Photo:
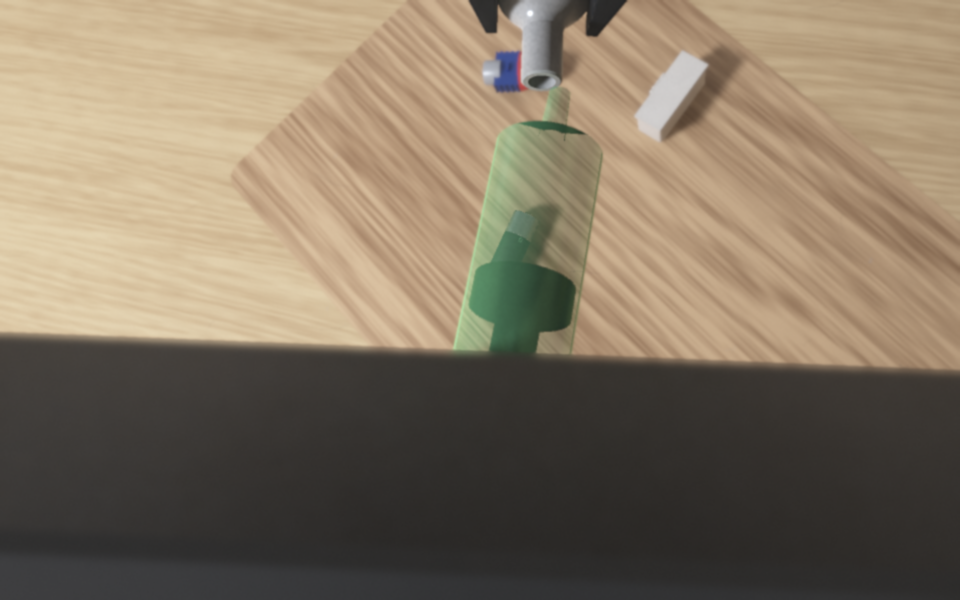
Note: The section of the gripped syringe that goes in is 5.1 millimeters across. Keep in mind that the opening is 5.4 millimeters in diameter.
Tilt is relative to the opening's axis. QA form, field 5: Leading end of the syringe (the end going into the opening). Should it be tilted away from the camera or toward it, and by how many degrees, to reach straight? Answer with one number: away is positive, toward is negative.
-6°

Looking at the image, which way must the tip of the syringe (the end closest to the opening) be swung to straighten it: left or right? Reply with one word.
left

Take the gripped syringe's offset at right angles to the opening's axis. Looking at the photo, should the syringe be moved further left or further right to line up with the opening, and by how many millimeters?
Further left, 4 mm

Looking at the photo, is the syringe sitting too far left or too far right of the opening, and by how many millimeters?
Too far right, 4 mm
